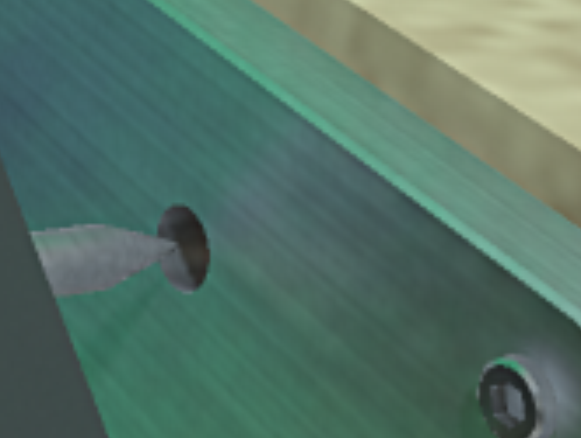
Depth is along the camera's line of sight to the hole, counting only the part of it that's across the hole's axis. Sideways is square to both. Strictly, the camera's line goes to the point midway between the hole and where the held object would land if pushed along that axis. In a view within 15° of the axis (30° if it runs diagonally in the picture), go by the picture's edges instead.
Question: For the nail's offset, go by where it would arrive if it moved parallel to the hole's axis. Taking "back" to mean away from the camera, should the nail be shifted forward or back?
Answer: back
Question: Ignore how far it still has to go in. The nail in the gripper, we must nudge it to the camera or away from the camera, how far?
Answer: Away from the camera, 1.3 mm.
